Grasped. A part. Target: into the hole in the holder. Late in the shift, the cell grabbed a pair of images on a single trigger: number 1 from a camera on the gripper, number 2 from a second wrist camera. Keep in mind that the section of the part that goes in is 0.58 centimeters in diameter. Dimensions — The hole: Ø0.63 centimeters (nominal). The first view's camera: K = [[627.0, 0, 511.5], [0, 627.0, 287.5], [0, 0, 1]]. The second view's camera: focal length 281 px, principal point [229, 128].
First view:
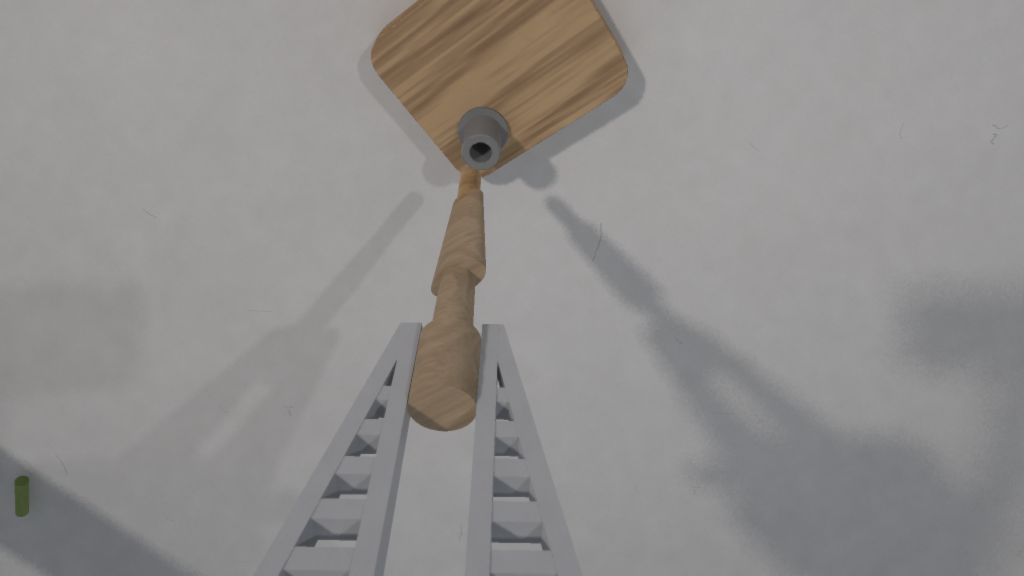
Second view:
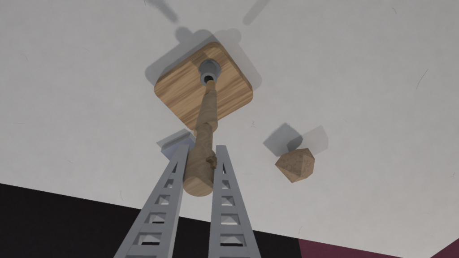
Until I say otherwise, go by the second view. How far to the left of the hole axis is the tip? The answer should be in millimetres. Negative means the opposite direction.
-2.0
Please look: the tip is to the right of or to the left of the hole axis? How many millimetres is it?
2.0 mm right
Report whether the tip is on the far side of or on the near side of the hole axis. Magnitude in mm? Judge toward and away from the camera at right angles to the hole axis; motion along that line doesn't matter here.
2.6 mm to the near side
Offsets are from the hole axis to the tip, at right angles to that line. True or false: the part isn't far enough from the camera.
True
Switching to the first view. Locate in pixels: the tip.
[470, 176]
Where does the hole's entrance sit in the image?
[480, 153]
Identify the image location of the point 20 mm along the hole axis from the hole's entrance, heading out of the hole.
[477, 188]
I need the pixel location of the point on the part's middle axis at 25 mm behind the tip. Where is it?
[464, 225]
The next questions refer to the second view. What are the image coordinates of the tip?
[211, 84]
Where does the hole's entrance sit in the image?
[208, 79]
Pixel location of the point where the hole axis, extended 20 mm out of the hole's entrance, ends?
[206, 95]
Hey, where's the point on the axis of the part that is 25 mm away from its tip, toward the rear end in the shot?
[208, 105]
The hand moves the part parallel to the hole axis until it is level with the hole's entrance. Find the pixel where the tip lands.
[212, 76]
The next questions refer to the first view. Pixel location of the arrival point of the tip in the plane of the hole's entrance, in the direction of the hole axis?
[472, 160]
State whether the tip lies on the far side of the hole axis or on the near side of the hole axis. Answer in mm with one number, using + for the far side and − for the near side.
+2.5
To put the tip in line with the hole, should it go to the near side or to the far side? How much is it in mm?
2.5 mm to the near side
